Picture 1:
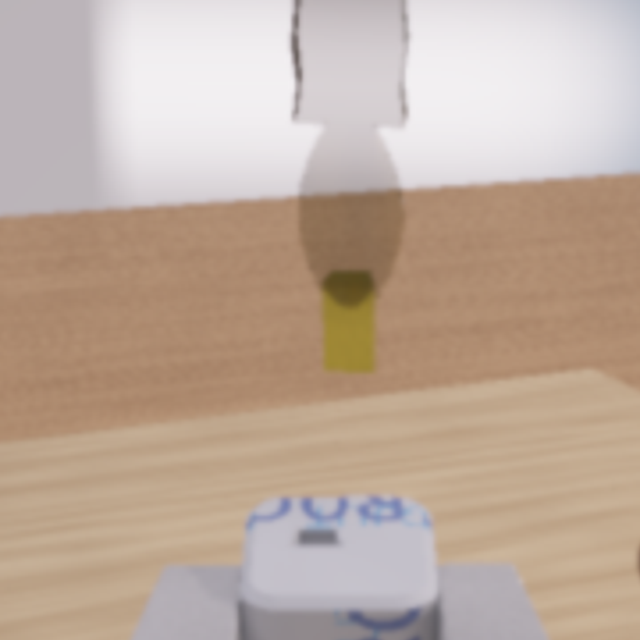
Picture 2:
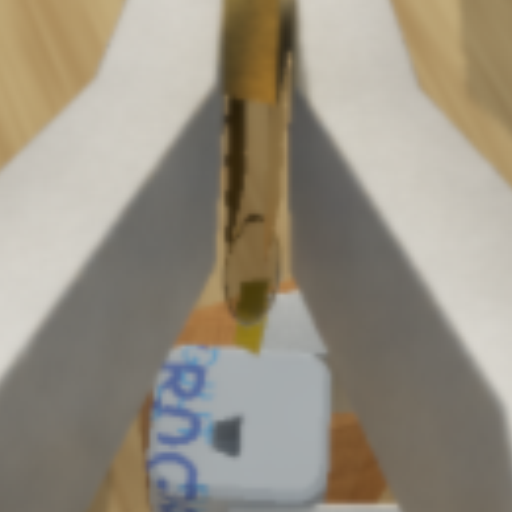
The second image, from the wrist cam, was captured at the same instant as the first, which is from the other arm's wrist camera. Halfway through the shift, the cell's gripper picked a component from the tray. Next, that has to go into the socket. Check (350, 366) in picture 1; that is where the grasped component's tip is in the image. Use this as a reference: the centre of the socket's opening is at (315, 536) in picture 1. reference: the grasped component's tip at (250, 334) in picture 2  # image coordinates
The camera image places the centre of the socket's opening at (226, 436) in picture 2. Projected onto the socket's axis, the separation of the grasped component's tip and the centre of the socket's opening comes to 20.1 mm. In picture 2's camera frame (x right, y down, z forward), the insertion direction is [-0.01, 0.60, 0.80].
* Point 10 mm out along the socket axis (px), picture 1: (314, 449)
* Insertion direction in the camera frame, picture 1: [-0.01, 0.87, 0.50]
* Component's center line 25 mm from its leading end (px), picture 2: (253, 226)
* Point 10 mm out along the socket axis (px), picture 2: (226, 400)
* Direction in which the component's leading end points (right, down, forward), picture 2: [-0.01, 0.60, 0.80]
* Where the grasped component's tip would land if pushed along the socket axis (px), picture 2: (248, 409)
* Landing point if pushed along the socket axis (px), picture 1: (351, 548)
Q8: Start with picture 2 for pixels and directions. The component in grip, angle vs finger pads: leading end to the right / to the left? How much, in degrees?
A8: 0°
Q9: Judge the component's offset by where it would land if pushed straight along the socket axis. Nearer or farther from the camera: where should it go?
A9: nearer
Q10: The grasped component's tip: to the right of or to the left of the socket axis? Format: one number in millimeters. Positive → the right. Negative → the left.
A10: 2.6
